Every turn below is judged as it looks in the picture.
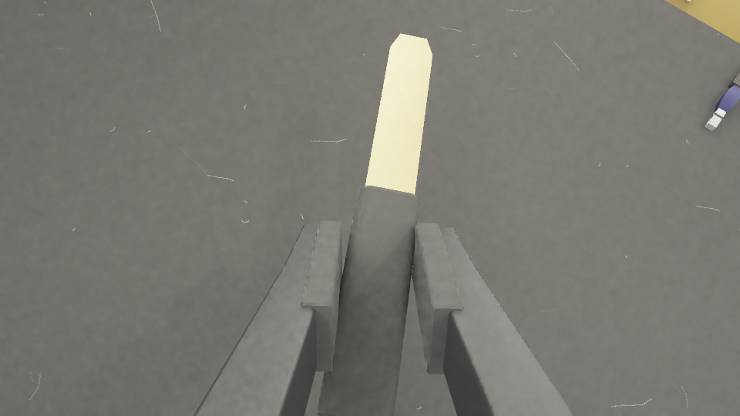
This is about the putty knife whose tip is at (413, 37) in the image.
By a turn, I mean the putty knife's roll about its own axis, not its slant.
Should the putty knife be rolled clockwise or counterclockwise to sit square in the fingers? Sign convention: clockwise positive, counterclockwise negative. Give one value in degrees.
-6
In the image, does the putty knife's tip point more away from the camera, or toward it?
Away
